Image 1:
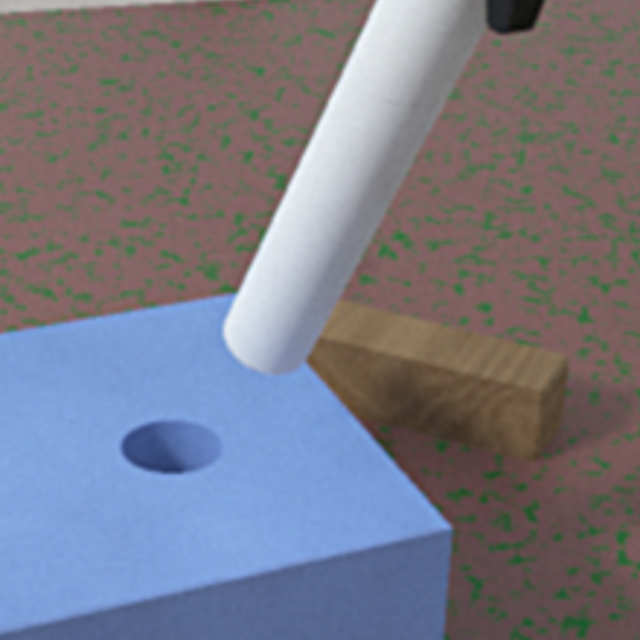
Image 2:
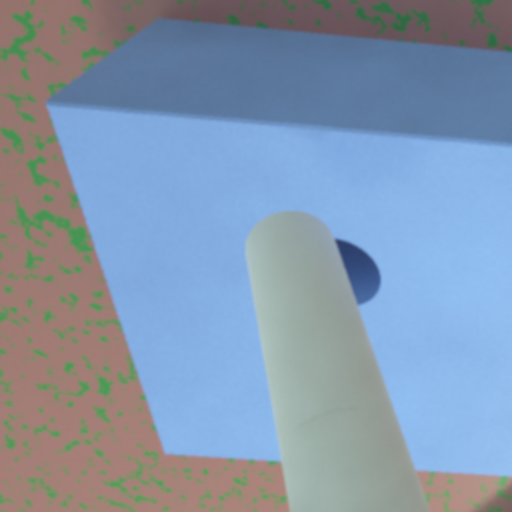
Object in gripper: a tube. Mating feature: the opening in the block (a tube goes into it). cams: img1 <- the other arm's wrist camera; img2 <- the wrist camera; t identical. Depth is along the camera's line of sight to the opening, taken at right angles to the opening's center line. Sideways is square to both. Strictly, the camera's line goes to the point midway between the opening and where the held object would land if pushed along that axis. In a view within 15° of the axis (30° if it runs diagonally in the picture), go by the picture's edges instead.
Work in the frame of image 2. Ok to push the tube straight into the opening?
No. Swing the tube's back end 18° left and 21° farther from the camera, pivoting on its leading end. Shift the tube 9.4 mm right and 13.5 mm farther from the camera. Then push it straight in.
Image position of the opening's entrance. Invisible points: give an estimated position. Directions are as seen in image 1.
(172, 446)
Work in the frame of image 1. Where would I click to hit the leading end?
(264, 342)
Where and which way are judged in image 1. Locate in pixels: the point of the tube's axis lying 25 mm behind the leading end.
(315, 242)
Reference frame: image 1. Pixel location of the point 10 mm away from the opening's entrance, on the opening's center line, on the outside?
(171, 392)
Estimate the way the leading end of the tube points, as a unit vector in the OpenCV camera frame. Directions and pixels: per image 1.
[-0.37, 0.51, 0.78]
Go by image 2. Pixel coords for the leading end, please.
(290, 246)
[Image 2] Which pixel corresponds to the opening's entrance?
(338, 273)
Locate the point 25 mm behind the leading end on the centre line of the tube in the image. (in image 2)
(308, 313)
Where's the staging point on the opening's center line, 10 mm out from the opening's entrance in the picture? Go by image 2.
(320, 303)
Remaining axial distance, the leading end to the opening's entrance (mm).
15.4 mm
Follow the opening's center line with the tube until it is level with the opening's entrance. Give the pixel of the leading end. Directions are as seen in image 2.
(320, 201)
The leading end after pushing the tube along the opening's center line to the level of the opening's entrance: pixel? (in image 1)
(263, 424)
